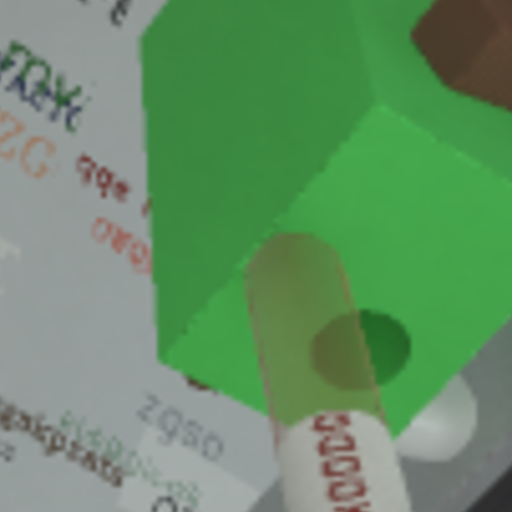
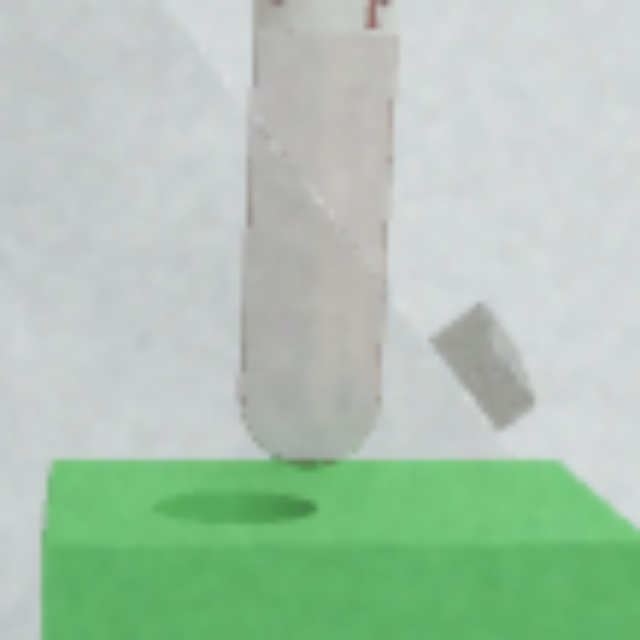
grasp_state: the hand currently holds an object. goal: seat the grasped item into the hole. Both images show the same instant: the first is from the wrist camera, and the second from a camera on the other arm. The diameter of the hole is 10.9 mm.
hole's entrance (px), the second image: (235, 507)
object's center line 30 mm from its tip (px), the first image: (332, 442)
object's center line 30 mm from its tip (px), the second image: (324, 56)
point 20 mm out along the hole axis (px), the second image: (237, 210)
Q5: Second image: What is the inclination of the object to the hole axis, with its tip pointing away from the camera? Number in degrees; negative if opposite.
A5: +1
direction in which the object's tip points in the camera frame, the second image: [-0.04, 0.99, 0.12]
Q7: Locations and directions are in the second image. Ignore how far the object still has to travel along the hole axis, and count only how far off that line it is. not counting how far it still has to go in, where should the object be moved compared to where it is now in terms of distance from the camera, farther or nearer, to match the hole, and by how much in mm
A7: nearer, 14.4 mm
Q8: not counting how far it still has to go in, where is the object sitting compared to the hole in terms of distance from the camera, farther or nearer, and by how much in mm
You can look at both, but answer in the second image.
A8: farther, 14.4 mm
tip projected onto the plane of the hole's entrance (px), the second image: (306, 467)
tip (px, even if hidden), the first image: (289, 255)
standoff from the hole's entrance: 0.2 mm
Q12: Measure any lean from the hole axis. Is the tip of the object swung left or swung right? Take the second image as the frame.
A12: It's swung left.
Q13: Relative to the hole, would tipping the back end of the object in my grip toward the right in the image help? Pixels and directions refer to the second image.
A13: No
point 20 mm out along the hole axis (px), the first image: (386, 477)
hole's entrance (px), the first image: (360, 351)
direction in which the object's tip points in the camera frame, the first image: [-0.14, -0.51, 0.85]
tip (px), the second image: (306, 465)
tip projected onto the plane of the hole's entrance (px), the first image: (289, 254)
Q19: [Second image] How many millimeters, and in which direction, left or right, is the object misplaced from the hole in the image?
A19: 4.9 mm, right
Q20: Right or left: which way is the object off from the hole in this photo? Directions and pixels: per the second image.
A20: It's off to the right.
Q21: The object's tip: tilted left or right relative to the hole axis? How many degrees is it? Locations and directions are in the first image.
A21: left, 2°
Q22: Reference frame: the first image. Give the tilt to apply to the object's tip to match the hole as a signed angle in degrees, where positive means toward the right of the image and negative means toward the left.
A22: +2°
